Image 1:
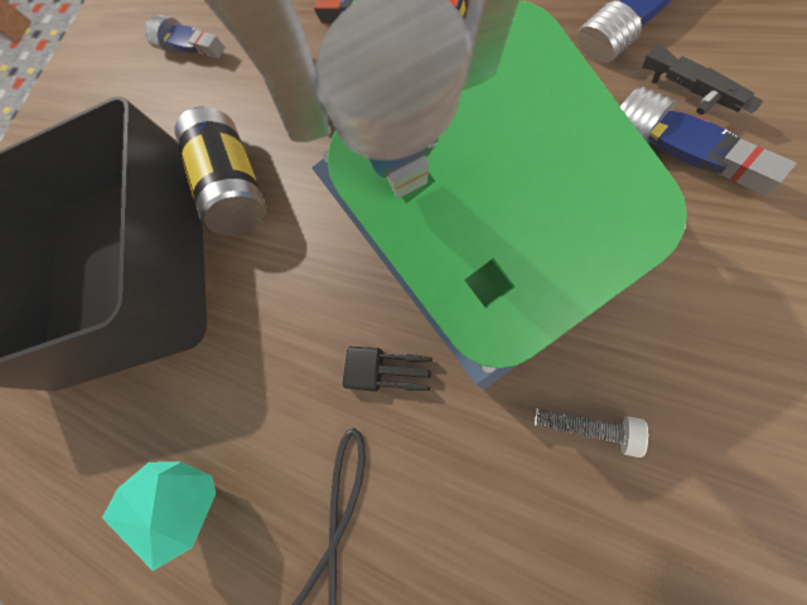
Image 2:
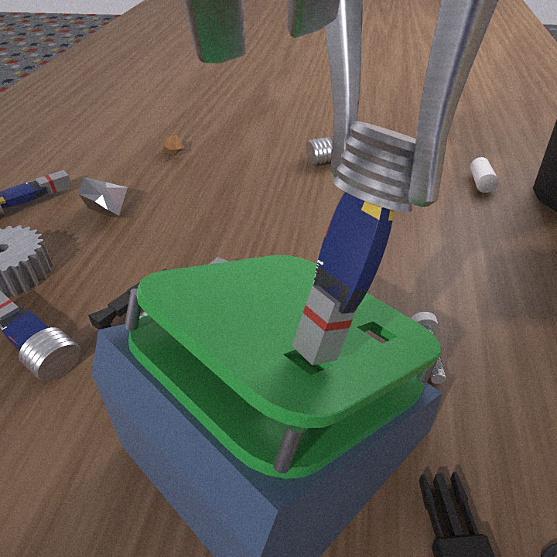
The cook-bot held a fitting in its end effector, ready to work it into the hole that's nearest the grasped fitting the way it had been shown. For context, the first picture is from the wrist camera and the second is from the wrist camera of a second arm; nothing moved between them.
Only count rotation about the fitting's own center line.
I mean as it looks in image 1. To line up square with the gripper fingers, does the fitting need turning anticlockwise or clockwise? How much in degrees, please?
clockwise, 6 deg
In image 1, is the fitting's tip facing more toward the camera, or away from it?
away
